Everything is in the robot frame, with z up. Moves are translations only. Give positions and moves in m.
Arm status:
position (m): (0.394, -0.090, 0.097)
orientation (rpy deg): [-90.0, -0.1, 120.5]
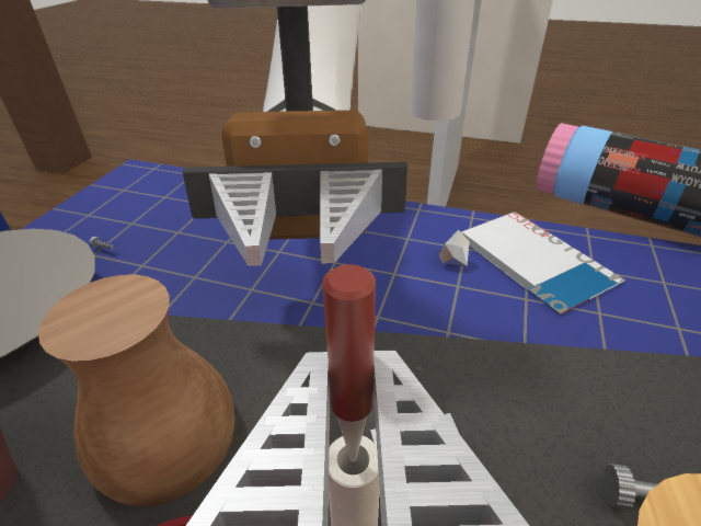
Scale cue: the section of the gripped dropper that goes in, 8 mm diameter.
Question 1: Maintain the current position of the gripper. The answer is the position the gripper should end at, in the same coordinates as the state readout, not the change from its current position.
(0.394, -0.090, 0.097)
